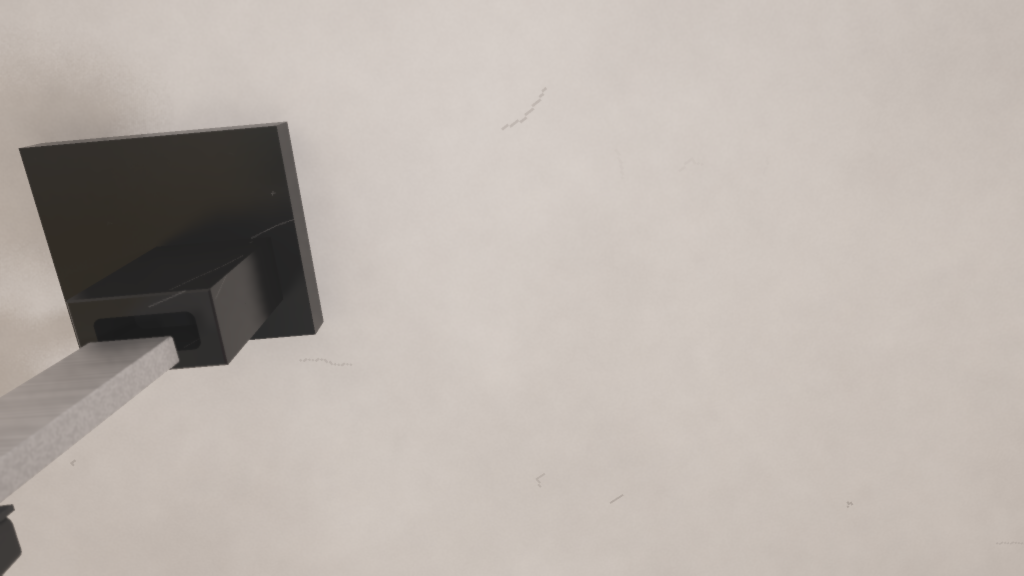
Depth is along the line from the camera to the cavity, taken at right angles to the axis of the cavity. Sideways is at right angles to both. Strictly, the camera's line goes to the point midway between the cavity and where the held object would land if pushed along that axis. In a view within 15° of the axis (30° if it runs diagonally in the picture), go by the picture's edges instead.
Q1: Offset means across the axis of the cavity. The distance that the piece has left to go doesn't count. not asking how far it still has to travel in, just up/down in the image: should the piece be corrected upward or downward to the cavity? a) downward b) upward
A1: b
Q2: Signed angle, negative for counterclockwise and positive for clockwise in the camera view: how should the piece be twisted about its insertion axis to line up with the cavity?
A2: 2°
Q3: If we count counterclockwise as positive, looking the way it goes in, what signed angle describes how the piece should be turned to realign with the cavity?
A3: -2°
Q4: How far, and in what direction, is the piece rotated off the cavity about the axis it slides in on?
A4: 2 degrees counterclockwise
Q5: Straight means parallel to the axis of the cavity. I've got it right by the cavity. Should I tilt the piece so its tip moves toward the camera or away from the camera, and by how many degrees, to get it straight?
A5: Tip away from the camera, 6°
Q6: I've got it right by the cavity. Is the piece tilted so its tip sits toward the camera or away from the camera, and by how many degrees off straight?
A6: Tip toward the camera, 6°
